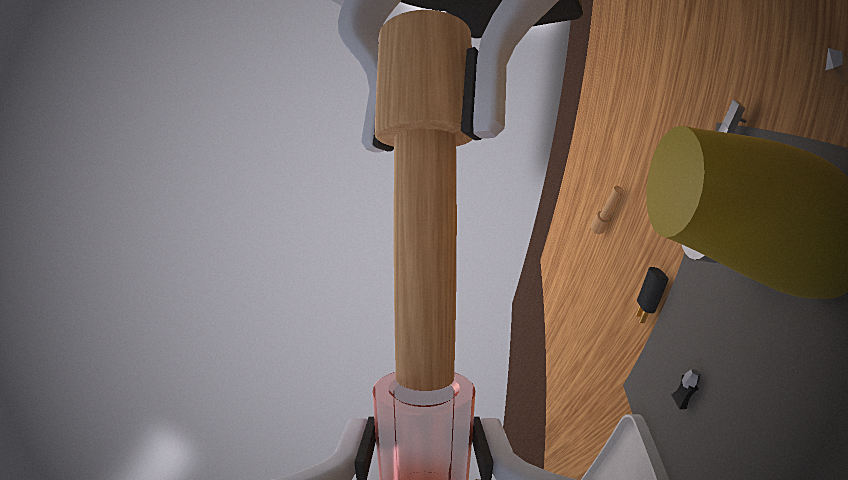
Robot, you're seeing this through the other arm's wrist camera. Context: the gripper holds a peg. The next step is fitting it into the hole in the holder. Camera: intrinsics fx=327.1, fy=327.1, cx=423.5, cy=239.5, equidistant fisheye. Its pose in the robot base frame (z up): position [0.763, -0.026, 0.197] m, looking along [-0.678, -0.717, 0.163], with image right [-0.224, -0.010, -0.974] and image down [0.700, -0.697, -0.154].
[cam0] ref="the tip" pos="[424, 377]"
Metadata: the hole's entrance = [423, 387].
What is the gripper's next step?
It's lined up and straight, so push it straight in.

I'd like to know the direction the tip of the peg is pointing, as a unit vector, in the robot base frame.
[0.68, -0.72, -0.15]

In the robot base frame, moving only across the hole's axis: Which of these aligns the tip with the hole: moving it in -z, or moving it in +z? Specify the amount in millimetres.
+z, 0.2 mm

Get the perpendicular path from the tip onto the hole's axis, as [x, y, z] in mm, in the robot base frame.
[0.3, 0.2, 0.2]

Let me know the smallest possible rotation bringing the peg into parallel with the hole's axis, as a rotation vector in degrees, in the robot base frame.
[0, 0, 0]

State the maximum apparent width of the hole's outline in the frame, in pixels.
62 px

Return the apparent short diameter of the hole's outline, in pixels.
28 px

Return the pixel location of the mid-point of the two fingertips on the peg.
[422, 142]

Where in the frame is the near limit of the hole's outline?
[423, 402]

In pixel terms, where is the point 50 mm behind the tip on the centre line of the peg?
[425, 173]

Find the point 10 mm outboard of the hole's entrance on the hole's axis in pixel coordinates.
[423, 351]

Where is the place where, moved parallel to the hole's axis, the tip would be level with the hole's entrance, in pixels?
[424, 387]

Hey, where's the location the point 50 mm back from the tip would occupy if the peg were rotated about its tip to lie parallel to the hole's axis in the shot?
[425, 173]
